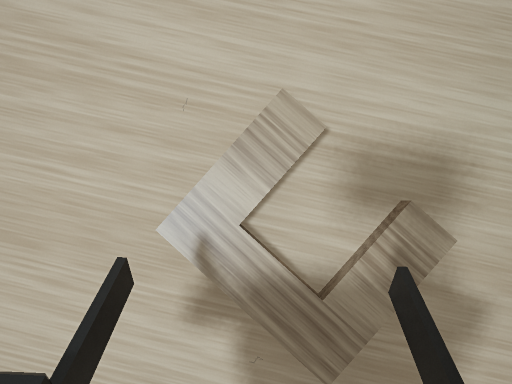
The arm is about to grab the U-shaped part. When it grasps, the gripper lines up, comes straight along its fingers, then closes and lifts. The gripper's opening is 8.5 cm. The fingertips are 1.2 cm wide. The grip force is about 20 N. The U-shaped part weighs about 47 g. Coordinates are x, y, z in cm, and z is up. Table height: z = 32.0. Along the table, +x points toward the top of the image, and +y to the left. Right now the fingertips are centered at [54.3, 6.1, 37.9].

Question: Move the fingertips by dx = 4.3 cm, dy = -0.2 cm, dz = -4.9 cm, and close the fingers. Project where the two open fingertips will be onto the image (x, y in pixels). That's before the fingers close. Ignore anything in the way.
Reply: [178, 160] and [354, 165]

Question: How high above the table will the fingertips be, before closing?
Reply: 1.0 cm

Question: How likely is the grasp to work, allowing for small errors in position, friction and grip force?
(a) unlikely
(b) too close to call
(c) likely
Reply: a
